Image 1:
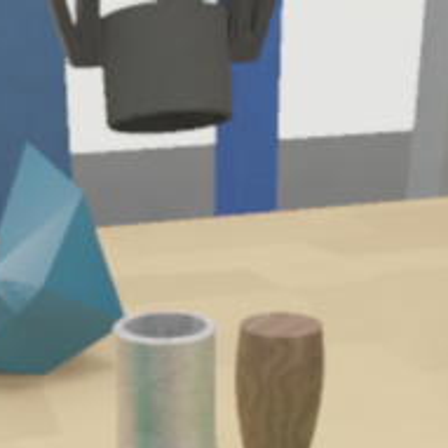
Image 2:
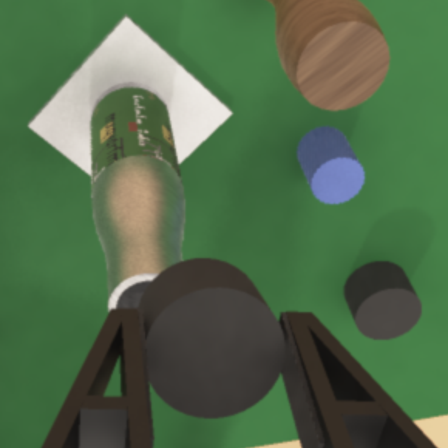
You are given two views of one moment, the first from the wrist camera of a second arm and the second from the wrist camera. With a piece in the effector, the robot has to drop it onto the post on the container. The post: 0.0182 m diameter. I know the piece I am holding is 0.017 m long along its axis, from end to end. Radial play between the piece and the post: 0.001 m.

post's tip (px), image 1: (164, 325)
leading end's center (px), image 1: (169, 123)
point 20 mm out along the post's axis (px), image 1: (163, 208)
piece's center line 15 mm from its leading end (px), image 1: (163, 33)
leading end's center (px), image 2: (199, 318)
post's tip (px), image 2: (149, 307)
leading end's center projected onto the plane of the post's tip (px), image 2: (183, 229)
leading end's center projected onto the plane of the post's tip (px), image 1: (171, 291)
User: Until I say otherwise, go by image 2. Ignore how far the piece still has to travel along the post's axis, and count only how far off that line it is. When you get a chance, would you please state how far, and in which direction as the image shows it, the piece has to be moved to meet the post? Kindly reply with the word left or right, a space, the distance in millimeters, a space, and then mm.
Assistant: left 10 mm
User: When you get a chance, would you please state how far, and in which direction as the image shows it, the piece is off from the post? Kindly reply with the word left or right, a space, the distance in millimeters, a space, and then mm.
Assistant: right 10 mm
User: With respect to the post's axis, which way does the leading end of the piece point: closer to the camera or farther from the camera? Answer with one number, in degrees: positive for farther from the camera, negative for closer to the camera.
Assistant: 17
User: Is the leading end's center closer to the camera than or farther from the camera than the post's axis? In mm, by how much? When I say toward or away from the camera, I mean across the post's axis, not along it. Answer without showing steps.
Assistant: closer, 19 mm
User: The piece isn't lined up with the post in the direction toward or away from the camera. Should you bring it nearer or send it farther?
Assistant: Farther
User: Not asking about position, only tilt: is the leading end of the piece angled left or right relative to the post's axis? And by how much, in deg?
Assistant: left, 3°
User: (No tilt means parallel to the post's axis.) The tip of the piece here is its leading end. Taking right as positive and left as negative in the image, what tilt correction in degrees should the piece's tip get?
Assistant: 3°
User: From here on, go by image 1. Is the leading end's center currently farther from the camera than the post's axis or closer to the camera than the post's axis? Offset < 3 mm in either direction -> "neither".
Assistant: farther
